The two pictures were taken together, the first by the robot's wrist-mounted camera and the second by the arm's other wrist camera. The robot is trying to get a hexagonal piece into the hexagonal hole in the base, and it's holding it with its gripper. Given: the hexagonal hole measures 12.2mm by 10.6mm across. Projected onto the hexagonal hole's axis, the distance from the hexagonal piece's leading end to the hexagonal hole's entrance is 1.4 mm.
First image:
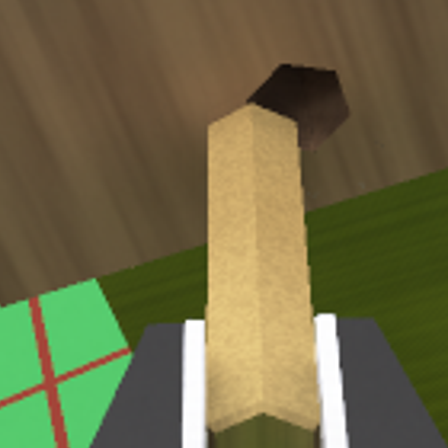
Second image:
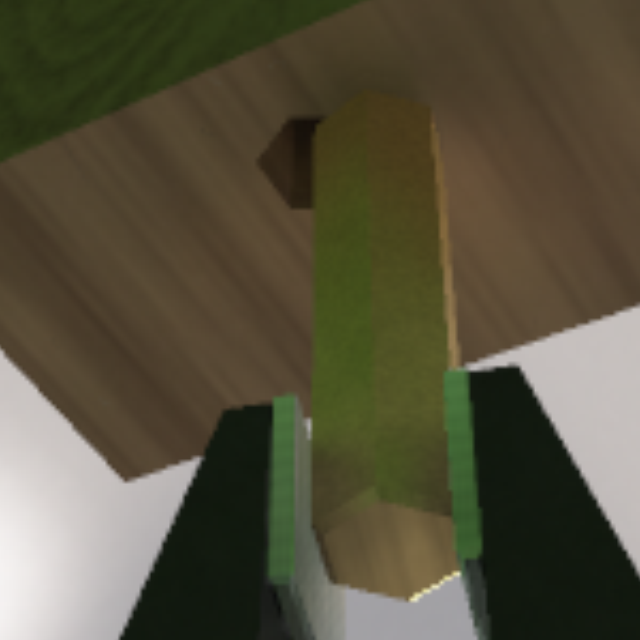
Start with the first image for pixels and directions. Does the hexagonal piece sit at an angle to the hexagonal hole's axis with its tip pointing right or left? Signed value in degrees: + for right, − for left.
+3
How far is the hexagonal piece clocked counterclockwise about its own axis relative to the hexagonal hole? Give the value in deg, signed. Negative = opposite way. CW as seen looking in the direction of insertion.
-17
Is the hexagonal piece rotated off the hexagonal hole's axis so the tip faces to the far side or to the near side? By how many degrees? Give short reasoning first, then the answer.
If it were straight, the hexagonal piece would be seen about 31° from end-on
It's seen about 35° from end-on
Its tail end leans 35 - 31 = 4° to the far side, so its tip points to the near side
=> Near side, 4°
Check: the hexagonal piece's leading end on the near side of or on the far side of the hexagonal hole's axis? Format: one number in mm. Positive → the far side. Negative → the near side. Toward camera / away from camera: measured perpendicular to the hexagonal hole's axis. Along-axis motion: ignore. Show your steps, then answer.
The first image: tip at (252, 141), hexagonal hole at (298, 108)
The second image: tip at (378, 138), hexagonal hole at (325, 164)
Let g be the gap along the axis, d the offset away from the first image's camera, and s the offset to the right in the first image
s ≈ -5.7 mm
In the first image it looks 2.7 mm out along the axis: 0.49 g + 0.87 d + 0.03 s = 2.7
In the second image it looks -2.3 mm out along the axis: 0.65 g - 0.71 d + 0.26 s = -2.3
Solving: g = 1.5 mm, d = 2.5 mm
=> +2.5
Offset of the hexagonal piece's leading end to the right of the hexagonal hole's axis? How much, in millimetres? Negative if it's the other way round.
-5.7
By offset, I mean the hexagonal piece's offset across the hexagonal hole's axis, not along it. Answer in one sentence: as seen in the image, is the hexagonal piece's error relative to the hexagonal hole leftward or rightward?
Its error is leftward.
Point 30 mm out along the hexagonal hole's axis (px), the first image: (327, 259)
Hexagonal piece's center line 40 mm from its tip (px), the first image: (262, 390)
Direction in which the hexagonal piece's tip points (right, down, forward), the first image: [0.07, -0.61, 0.79]
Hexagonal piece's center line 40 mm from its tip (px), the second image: (391, 471)
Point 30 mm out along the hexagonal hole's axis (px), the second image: (314, 420)
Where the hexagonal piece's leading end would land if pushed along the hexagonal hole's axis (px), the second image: (378, 128)
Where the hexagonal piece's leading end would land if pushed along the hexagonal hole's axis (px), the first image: (251, 134)
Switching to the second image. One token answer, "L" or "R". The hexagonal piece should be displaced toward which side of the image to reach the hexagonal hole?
L
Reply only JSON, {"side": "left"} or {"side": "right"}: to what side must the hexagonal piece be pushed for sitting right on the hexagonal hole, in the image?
{"side": "left"}
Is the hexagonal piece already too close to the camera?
Yes
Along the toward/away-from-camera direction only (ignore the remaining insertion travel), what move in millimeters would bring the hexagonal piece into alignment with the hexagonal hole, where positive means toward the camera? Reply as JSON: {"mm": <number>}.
{"mm": -4.2}
